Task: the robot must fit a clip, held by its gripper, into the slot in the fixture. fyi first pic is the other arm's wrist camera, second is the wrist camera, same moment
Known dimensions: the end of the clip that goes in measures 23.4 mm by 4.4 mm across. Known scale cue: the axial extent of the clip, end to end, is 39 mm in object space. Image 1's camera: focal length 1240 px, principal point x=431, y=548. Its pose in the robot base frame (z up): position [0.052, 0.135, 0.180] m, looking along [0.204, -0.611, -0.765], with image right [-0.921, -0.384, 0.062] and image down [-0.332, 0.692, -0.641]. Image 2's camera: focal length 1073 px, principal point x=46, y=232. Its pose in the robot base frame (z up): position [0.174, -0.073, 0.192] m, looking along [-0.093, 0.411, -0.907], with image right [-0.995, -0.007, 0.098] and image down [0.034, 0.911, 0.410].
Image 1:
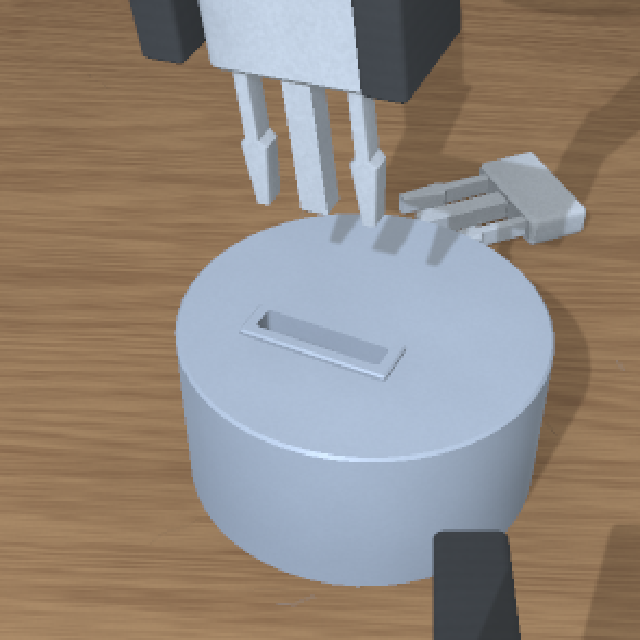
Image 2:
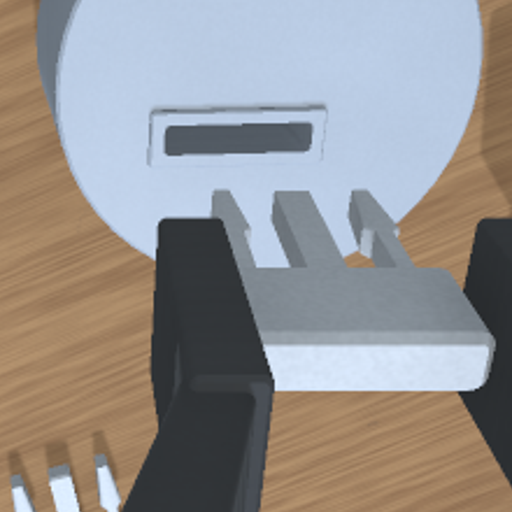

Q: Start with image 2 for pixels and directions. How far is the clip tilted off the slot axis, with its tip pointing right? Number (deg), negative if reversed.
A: 5.6
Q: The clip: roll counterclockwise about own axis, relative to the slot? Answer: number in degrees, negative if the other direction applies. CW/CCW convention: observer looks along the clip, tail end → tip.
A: 0.6
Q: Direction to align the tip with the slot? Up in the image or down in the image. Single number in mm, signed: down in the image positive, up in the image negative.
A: 0.1
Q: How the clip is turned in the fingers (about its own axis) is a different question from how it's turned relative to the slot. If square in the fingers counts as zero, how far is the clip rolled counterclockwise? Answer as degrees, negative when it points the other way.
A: 0.0
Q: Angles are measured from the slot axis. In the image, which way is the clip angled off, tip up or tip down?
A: Tip up
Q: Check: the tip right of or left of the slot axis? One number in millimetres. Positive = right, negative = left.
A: -0.2
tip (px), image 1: x=320, y=207
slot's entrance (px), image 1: x=322, y=337
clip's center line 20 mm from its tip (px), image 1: x=304, y=93
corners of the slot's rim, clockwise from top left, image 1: x=268, y=309, x=389, y=349, x=378, y=366, x=255, y=325
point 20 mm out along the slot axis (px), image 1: x=321, y=243
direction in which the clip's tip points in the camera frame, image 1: [0.05, 0.63, 0.78]
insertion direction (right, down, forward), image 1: [-0.06, 0.64, 0.76]
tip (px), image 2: x=289, y=204
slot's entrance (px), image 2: x=238, y=139
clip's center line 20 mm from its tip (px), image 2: x=322, y=277
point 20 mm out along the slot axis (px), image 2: x=275, y=185
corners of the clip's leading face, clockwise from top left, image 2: x=212, y=189, x=369, y=189, x=364, y=218, x=210, y=218
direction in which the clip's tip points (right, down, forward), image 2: [0.00, -0.46, 0.89]
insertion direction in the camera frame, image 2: [-0.10, -0.41, 0.91]
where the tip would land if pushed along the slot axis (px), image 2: x=237, y=138
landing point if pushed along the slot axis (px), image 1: x=321, y=336
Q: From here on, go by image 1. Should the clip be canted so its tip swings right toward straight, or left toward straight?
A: Left
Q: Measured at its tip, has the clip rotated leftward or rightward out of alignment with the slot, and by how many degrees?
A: Rightward, 6.5°
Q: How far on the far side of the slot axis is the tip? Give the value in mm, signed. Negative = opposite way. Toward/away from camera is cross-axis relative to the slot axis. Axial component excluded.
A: 0.2
